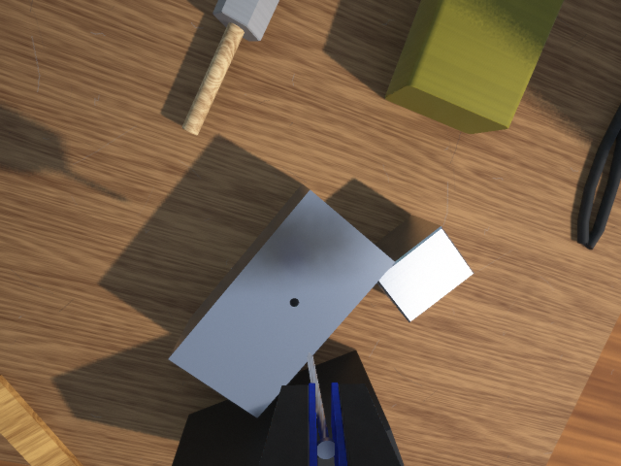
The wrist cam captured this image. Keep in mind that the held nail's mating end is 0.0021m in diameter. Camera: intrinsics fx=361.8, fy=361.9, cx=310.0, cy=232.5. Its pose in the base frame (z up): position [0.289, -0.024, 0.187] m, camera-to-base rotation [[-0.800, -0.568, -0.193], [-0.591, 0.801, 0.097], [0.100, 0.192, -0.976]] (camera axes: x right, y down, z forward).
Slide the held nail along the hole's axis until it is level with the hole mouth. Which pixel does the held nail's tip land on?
x=301, y=310
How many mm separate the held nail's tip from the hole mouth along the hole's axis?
35.5 mm
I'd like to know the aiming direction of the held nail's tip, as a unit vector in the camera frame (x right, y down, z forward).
[-0.10, -0.19, 0.98]
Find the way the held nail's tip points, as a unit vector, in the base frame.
[0.00, 0.00, -1.00]
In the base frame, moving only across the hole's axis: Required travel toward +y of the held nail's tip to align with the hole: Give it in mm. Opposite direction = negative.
-1.1
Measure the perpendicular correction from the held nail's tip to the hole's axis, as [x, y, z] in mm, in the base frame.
[4.4, -1.1, 0.0]
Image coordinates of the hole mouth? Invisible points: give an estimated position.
x=294, y=302
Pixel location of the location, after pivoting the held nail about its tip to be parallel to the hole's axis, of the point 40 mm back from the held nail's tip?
x=326, y=444
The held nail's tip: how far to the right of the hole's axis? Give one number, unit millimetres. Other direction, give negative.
+2.4
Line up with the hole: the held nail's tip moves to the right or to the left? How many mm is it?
left, 2.4 mm
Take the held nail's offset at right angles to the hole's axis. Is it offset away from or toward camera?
Away
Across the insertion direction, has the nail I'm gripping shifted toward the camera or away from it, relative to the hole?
It has shifted away from the camera.
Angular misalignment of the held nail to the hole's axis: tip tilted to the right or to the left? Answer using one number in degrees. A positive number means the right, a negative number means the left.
0
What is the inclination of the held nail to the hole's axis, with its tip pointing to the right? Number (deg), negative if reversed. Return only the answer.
0
